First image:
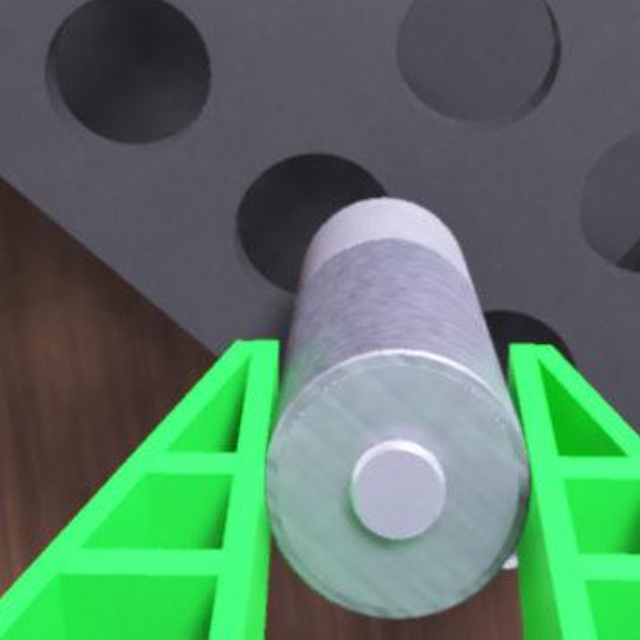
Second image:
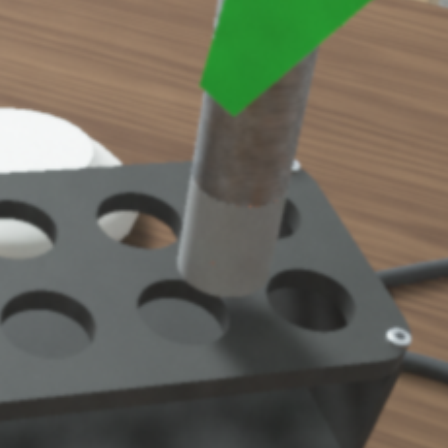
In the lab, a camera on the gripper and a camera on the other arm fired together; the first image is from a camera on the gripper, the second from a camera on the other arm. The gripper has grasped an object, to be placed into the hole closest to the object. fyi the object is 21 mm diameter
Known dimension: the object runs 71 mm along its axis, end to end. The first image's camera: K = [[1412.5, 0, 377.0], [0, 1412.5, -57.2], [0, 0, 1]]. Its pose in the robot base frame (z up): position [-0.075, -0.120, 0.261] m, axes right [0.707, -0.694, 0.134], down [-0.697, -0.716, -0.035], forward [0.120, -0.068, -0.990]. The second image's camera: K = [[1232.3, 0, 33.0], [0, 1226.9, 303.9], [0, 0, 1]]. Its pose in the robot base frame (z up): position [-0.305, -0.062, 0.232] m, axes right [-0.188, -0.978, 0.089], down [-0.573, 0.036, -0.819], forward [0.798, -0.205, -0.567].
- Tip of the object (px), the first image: [383, 280]
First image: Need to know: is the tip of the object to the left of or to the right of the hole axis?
Right
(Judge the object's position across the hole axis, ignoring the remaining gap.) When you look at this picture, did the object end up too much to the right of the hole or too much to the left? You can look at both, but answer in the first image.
right
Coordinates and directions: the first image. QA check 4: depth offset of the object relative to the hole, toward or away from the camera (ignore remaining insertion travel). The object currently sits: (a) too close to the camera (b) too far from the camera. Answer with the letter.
b
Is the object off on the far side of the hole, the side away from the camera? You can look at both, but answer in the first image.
Yes
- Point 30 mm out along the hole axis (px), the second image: [213, 212]
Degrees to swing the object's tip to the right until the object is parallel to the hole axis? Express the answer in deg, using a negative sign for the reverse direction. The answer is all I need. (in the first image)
-0.8
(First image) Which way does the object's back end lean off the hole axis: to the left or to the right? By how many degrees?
0.8° left
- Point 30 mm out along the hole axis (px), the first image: [311, 311]
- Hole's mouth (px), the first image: [315, 233]
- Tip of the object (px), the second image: [223, 268]
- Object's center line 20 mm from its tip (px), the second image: [236, 198]
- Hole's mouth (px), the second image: [183, 311]
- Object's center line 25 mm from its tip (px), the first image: [387, 332]
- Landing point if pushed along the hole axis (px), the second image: [213, 298]
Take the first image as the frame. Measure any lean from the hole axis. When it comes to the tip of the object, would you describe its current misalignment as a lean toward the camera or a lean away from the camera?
Away
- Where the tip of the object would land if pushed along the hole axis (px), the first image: [381, 257]
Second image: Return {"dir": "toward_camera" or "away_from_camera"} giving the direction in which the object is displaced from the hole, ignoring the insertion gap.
{"dir": "away_from_camera"}
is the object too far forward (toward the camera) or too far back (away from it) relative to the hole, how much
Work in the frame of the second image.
too far back, 7 mm
